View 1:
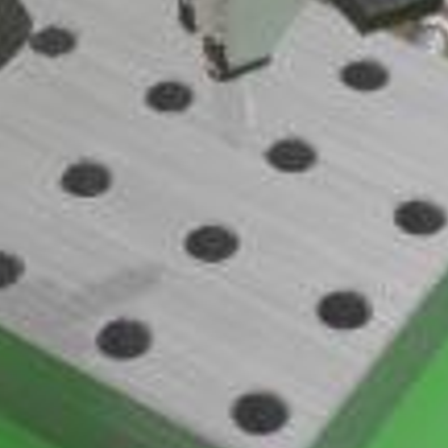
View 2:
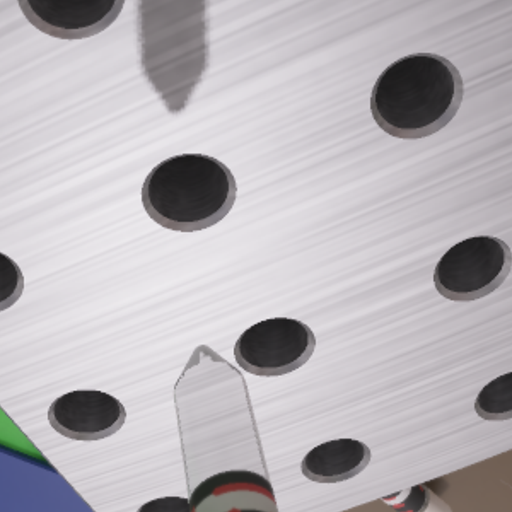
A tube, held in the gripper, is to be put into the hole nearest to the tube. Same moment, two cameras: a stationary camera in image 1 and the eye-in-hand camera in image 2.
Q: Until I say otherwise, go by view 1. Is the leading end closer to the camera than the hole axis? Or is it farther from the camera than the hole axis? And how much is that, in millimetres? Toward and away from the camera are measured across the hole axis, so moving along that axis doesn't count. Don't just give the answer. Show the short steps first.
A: View 1: leading end at (236, 149), hole at (210, 240)
View 2: leading end at (202, 351), hole at (189, 193)
Let g be the gap along the axis, d the offset away from view 1's camera, and s the offset to the right in view 1
s ≈ 4.3 mm
In view 1 it looks 20.9 mm out along the axis: 0.7 g + 0.72 d = 20.9
In view 2 it looks -1.2 mm across the axis (right is positive): 0.73 d - 0.68 s = -1.2
Solving: g = 27.4 mm, d = 2.4 mm
Answer: 2.4 mm farther
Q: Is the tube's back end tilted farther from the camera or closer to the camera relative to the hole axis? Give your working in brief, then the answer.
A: Leading end at (236, 149)
20 mm back along its center line: (228, 87)
If it were straight, that would be at (241, 83)
The difference has a component of 3.9 px closer to the camera
At about 3.02 px/mm, that's 3.9 / 3.02 = 1.3 mm
Its back end leans asin(1.3 / 20) = 4° that way, so its leading end points farther from the camera
Answer: closer
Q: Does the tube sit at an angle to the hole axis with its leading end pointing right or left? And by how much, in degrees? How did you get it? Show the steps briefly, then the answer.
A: Leading end at (236, 149)
20 mm back along its center line: (228, 87)
If it were straight, that would be at (241, 83)
The difference has a component of 12.4 px left
At about 4.47 px/mm, that's 12.4 / 4.47 = 2.8 mm
Its back end leans asin(2.8 / 20) = 8° that way, so its leading end points right
Answer: 8° right
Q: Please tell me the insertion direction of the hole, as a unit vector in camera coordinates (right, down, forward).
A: [-0.05, 0.84, 0.54]
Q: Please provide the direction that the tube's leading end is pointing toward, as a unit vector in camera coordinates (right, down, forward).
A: [0.09, 0.80, 0.59]
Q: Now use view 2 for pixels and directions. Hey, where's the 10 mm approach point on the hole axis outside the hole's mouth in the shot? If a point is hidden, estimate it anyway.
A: (195, 235)
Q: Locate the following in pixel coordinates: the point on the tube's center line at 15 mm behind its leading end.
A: (217, 429)
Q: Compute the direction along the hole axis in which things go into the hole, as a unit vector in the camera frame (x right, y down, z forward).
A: [0.02, -0.60, 0.80]
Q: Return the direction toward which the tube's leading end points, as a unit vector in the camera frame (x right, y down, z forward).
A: [0.00, -0.47, 0.88]
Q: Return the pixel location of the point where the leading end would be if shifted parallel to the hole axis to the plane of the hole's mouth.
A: (184, 220)
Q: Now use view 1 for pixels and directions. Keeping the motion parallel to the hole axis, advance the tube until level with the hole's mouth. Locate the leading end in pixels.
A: (229, 234)
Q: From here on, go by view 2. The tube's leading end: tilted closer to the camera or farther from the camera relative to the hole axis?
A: farther
